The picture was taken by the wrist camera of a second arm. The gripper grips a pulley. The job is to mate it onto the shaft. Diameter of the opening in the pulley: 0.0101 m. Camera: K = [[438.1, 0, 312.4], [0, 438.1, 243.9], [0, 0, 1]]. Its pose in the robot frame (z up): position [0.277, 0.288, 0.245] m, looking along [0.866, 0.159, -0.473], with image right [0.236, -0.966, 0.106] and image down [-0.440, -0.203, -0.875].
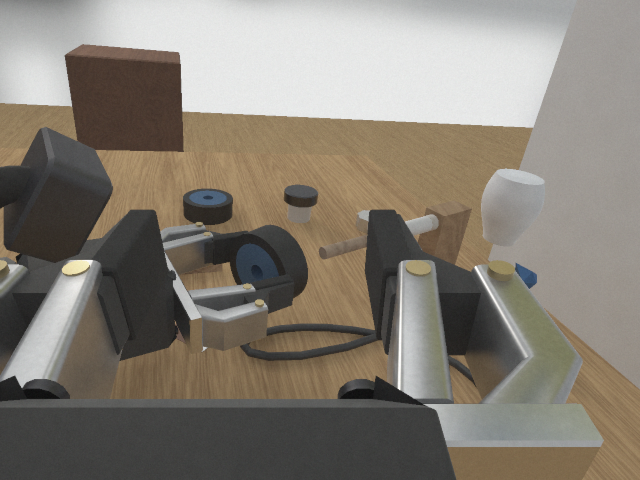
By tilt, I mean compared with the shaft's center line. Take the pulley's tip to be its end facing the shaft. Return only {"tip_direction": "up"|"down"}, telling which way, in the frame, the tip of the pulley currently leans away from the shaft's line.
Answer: {"tip_direction": "up"}
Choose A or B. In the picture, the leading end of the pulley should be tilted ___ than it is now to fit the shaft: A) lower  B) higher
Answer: A
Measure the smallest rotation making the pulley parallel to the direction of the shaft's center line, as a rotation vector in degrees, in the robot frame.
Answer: [0, 0, -14]
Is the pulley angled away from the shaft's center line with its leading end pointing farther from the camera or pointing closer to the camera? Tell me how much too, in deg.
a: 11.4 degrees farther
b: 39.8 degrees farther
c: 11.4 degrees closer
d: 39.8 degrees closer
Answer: a
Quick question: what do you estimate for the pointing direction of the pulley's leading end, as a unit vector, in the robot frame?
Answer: [0.91, -0.43, 0.00]
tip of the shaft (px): (322, 253)
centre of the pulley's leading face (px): (278, 261)
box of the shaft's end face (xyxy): [318, 247, 326, 259]
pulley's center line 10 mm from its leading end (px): (267, 267)
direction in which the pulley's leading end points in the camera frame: [0.62, -0.32, 0.71]
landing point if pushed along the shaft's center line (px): (322, 249)
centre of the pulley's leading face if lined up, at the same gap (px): (279, 265)
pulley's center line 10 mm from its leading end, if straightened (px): (265, 265)
